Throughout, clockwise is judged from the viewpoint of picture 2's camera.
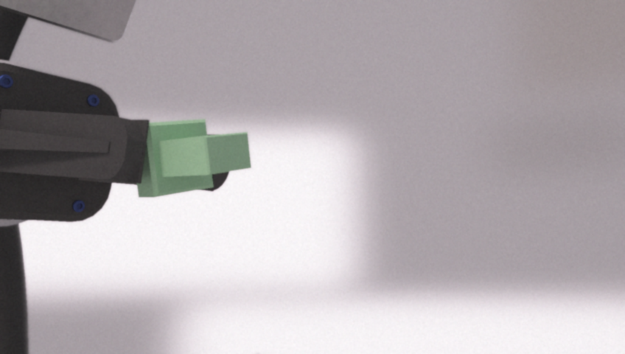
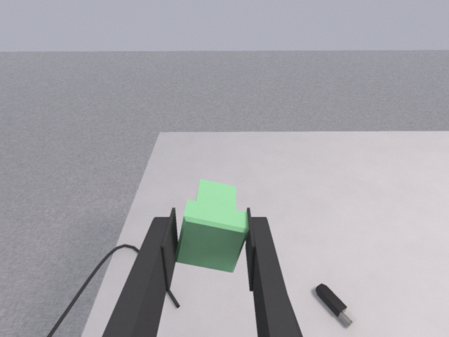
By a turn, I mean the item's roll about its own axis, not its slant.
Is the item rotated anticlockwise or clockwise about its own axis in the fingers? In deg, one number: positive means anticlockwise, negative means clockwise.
-13
